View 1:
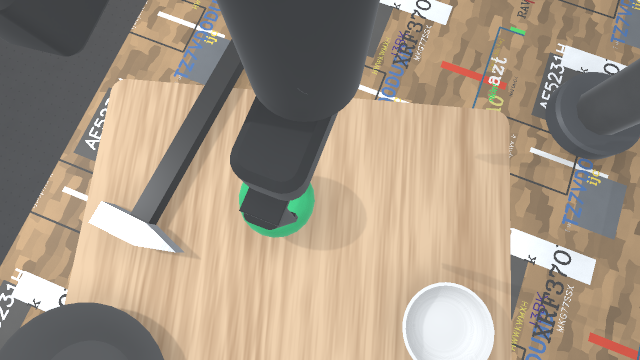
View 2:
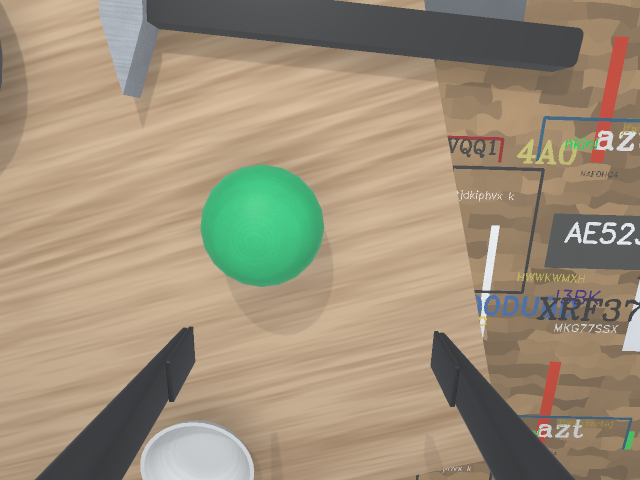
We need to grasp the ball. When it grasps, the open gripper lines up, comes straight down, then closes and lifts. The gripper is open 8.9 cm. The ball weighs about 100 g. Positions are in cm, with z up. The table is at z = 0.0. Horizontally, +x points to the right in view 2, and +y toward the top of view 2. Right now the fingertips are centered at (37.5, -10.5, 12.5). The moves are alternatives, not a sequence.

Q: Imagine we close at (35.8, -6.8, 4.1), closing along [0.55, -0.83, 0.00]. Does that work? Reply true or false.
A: true

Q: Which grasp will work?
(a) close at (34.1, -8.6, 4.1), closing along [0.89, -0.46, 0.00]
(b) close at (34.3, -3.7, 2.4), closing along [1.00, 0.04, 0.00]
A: (a)

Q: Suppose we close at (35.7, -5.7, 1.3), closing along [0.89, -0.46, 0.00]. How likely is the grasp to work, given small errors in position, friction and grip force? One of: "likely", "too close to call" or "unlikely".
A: too close to call

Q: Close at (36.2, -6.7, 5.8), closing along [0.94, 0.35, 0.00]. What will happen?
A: A finger hits the ball on the way in.

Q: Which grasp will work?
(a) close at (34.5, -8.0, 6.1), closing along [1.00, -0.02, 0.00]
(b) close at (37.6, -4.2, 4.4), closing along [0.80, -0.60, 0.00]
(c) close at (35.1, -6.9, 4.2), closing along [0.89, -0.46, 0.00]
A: (c)

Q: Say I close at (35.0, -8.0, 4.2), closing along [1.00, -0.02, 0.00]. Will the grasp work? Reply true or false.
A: true

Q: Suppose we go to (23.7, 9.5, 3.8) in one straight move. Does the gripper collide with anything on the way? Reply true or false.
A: false
